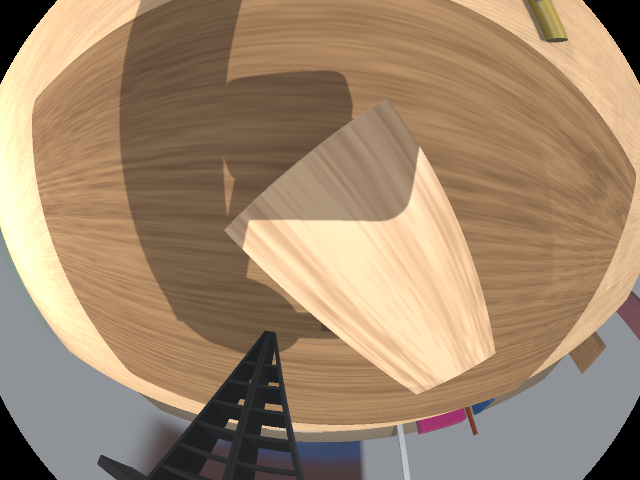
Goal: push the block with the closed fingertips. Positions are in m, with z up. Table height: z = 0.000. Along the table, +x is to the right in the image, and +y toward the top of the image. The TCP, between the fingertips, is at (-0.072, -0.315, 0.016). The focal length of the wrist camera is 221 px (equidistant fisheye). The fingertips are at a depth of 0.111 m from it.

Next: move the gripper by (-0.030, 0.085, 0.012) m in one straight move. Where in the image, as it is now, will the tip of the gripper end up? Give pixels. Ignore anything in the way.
(160, 190)

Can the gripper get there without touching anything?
Yes.

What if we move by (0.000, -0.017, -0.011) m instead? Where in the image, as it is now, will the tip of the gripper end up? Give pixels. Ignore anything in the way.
(278, 340)

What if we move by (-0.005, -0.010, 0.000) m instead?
(266, 347)
